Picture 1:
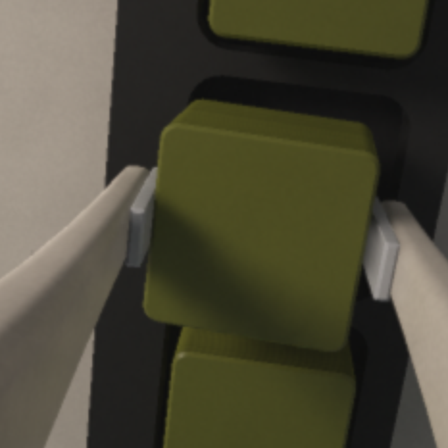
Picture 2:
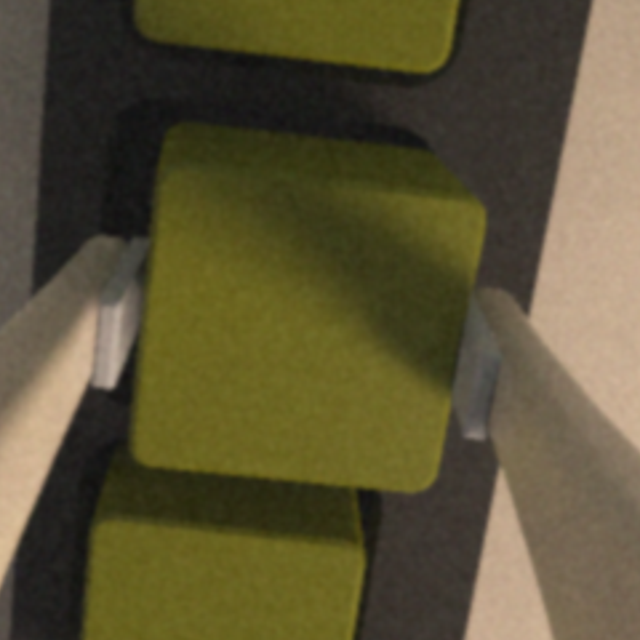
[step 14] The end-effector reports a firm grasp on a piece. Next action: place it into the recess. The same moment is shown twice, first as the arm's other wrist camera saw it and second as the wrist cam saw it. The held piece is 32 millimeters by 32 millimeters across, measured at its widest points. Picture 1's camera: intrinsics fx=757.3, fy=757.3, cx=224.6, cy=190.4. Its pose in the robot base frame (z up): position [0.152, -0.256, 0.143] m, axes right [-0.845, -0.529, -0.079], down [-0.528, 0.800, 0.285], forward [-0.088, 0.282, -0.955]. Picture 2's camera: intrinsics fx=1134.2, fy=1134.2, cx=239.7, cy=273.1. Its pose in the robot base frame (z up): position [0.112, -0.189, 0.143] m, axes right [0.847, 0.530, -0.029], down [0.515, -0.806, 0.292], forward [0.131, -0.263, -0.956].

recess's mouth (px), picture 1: [287, 192]
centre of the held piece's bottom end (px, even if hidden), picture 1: [267, 198]
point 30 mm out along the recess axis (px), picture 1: [287, 254]
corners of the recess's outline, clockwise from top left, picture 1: [190, 71], [416, 99], [377, 306], [169, 277]
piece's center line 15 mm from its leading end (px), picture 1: [260, 225]
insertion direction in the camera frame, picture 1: [0.08, -0.28, 0.96]
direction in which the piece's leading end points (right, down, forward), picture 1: [0.13, -0.28, 0.95]
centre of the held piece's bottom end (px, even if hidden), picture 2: [287, 268]
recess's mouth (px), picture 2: [259, 272]
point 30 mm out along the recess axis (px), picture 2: [254, 366]
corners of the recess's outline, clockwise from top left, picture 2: [110, 92], [447, 131], [395, 438], [85, 402]
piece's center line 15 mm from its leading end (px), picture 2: [297, 311]
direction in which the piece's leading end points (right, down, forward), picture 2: [-0.03, -0.30, 0.95]
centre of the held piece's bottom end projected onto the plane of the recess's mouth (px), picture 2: [287, 266]
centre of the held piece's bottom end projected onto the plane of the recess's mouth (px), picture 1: [268, 197]
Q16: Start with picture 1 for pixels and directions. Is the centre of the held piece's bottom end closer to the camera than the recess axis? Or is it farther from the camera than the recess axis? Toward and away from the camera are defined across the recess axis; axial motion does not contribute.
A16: farther
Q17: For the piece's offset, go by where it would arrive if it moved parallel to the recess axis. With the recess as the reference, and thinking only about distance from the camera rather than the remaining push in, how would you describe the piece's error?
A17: Further from the camera than the target
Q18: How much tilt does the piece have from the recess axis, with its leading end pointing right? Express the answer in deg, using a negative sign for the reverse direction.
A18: 3
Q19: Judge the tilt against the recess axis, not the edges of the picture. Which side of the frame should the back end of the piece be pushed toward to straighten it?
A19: Right
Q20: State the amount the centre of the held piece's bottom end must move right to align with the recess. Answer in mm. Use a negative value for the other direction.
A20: 3.4
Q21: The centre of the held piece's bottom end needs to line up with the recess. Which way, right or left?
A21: right
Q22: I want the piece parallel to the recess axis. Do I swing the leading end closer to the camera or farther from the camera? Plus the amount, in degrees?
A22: 0°
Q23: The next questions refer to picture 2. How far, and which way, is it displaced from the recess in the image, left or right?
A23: 3.4 mm right
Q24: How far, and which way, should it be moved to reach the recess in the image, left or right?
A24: 3.4 mm left
